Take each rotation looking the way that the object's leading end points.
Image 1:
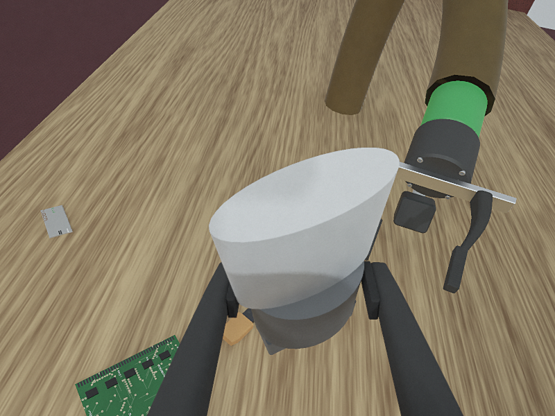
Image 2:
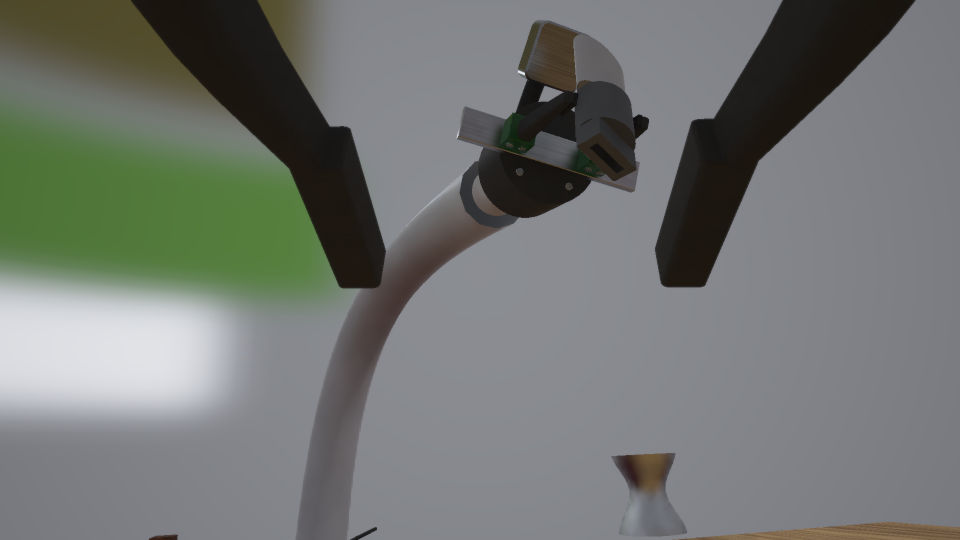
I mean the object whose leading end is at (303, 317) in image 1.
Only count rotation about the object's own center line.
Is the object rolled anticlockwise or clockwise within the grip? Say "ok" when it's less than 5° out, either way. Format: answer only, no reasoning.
anticlockwise

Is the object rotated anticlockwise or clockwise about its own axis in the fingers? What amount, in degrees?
27° anticlockwise

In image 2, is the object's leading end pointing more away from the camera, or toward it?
toward
